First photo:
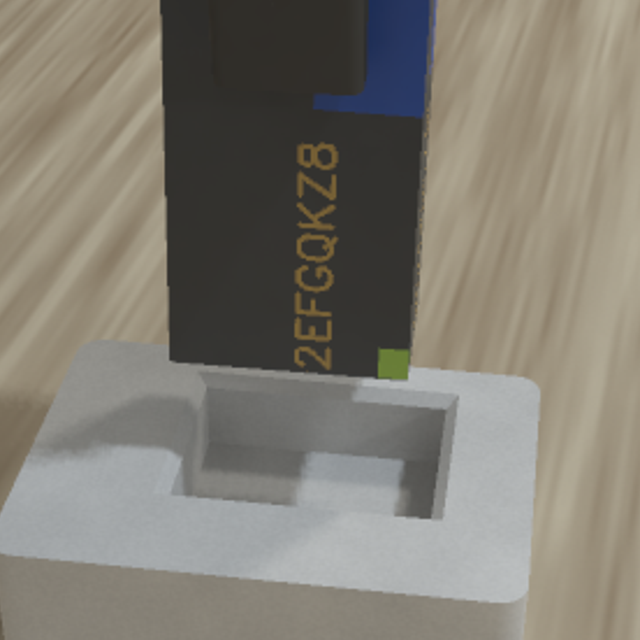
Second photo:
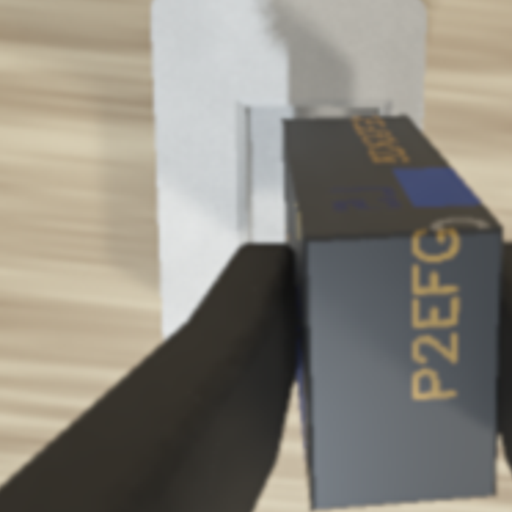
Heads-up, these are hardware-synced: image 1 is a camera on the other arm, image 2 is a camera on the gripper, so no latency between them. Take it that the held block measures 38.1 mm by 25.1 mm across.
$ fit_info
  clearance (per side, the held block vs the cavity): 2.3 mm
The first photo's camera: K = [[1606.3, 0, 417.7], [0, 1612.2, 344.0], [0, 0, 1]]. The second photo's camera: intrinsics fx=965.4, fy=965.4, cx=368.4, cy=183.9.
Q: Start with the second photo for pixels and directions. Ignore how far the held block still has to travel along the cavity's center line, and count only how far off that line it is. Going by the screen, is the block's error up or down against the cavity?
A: The error is up on the screen.
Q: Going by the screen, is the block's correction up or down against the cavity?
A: The correction is down on the screen.
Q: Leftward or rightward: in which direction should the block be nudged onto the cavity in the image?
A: Leftward
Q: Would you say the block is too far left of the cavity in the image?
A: No
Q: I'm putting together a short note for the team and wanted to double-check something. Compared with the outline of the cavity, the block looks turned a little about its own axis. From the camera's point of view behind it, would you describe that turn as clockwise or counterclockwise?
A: Counterclockwise
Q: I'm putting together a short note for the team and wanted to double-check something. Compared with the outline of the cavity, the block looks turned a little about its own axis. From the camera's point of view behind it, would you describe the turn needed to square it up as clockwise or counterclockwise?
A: Clockwise
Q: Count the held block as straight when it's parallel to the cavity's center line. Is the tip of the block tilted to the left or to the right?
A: The tip is tilted to the left.
